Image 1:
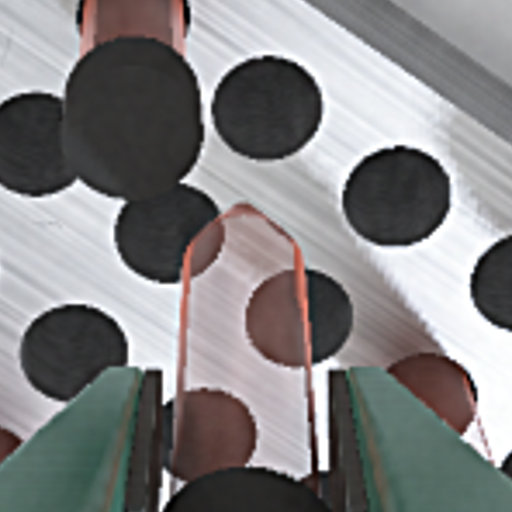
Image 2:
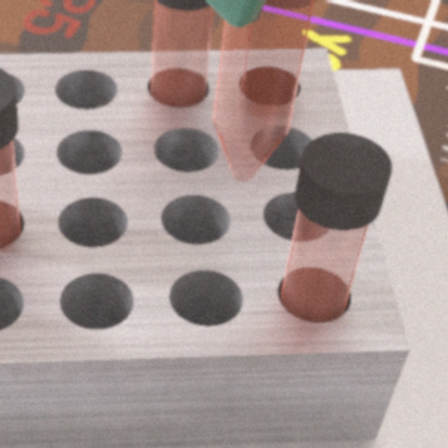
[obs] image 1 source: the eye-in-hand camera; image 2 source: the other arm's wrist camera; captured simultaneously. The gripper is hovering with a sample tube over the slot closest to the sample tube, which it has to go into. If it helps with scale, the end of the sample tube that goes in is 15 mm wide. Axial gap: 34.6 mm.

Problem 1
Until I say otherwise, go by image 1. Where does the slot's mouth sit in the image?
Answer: (267,108)

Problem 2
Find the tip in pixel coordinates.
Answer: (243,214)

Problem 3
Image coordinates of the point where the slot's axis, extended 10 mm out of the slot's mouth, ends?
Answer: (272,137)

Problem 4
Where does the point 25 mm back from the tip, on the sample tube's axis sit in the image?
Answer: (244,323)

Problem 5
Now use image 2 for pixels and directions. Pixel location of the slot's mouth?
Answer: (206,297)

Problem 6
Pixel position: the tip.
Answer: (242,176)

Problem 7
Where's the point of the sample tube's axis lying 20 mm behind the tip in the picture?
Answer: (255,93)

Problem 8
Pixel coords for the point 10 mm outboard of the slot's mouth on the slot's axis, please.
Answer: (209,268)

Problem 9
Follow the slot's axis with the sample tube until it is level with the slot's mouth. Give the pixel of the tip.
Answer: (226,287)

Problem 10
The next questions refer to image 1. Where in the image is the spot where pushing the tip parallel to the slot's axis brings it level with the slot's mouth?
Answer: (229,105)

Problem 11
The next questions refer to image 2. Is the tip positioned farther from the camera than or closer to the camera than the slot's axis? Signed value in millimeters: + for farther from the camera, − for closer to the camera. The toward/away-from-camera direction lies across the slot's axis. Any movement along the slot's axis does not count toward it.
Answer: 4

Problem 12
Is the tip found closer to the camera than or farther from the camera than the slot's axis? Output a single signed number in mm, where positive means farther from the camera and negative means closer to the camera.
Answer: 4

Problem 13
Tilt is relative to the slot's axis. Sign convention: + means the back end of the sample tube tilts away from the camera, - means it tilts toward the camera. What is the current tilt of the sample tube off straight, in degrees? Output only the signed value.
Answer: +4

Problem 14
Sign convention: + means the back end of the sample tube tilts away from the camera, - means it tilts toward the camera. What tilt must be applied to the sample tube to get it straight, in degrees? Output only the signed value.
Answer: -4

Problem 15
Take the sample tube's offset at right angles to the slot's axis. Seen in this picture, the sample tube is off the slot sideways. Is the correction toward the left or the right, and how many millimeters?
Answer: Toward the left, 4 mm

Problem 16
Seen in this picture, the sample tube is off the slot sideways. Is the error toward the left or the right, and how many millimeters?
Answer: Toward the right, 4 mm

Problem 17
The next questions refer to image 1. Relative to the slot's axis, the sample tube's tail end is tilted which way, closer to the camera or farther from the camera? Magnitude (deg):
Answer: 1° farther
